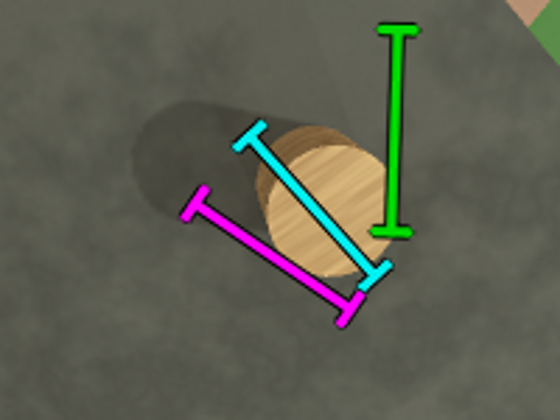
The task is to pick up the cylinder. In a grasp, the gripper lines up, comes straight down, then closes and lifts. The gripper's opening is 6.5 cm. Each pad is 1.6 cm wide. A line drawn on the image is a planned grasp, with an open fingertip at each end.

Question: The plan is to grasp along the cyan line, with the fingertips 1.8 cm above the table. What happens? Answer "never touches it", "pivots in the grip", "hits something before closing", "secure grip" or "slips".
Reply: secure grip
